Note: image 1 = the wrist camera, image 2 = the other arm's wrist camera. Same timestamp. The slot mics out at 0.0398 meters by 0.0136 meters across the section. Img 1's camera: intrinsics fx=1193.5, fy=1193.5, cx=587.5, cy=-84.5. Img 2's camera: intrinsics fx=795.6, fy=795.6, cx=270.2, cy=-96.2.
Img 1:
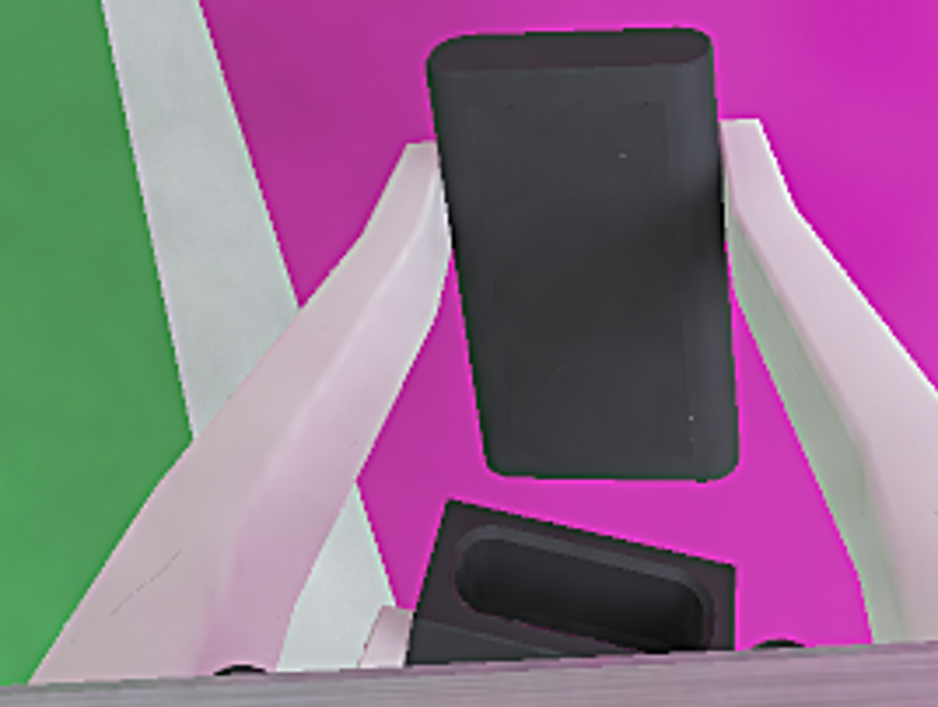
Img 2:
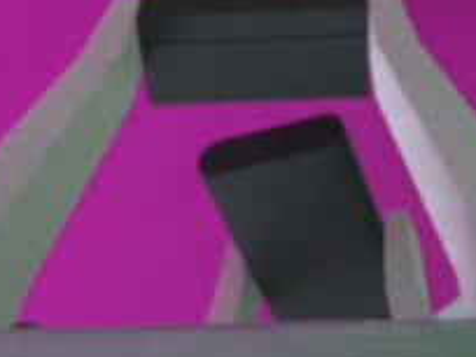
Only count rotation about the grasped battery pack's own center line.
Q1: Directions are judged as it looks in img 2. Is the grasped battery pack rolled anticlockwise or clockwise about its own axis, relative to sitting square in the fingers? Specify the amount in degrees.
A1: anticlockwise, 5.8°
